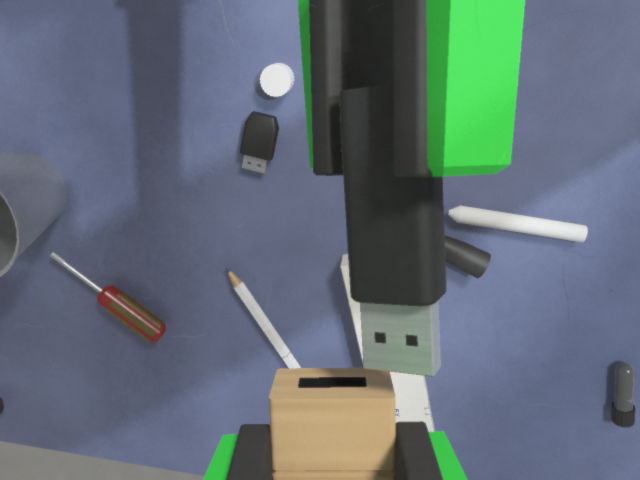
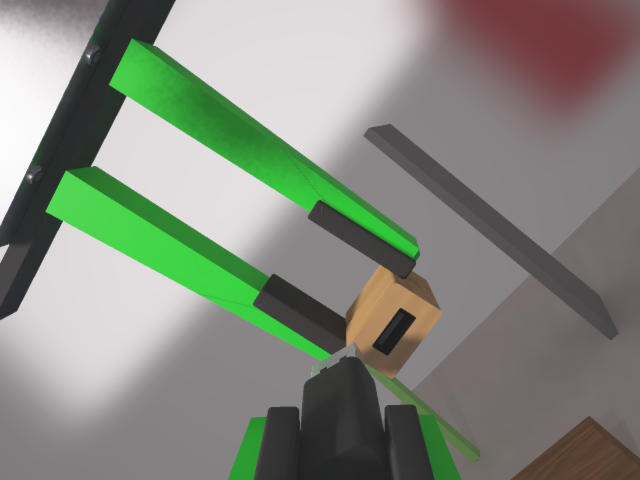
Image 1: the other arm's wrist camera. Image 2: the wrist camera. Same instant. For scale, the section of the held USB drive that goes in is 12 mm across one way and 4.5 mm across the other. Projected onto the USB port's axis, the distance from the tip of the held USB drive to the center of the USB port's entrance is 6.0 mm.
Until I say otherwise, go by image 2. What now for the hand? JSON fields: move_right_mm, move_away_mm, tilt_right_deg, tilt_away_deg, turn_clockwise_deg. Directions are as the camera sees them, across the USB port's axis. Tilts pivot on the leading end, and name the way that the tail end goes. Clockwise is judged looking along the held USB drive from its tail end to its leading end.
{"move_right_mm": 14.2, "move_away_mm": -3.3, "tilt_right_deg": -2, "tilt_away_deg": 2, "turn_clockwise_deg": -25}

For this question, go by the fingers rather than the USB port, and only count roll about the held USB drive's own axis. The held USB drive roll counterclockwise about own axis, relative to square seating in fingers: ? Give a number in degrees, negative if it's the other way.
31

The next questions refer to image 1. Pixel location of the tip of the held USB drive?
[401, 368]

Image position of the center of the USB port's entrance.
[332, 382]

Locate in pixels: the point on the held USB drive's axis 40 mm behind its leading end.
[390, 120]

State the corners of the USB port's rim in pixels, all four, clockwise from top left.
[299, 377], [365, 376], [367, 387], [297, 388]

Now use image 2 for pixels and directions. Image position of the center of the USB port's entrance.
[393, 332]

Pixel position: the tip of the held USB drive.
[337, 361]

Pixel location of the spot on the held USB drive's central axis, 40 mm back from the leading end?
[343, 464]

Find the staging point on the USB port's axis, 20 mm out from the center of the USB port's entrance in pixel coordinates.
[403, 371]

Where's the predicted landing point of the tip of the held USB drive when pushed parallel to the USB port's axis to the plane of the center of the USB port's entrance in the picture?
[337, 350]

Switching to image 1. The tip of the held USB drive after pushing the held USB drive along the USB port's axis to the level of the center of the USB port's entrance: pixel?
[401, 402]
